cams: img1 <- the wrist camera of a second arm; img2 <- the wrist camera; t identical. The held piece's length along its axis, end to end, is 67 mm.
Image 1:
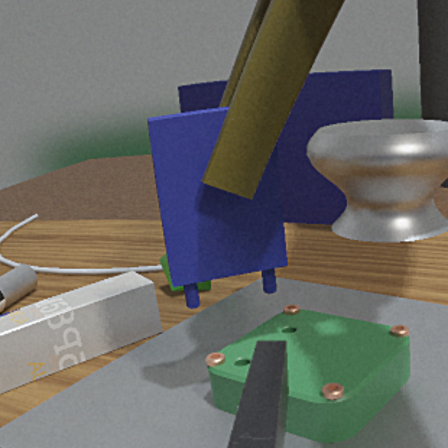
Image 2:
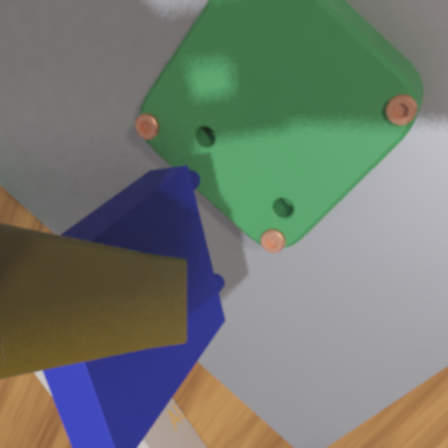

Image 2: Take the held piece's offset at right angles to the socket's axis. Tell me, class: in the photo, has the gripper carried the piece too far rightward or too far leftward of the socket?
It has carried it too far leftward.
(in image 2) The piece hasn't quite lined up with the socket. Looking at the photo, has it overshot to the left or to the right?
It has overshot to the left.
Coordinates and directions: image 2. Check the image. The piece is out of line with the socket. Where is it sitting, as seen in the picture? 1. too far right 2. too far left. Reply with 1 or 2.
2
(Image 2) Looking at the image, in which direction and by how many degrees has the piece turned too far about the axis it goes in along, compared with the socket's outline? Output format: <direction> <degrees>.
clockwise 39
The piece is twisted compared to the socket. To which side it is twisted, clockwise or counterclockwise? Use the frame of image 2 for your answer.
Clockwise
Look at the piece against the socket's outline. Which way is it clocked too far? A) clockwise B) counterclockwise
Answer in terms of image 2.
A
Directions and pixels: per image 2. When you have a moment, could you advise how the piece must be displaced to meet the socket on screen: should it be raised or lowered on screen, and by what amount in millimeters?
Raised, 10.5 mm
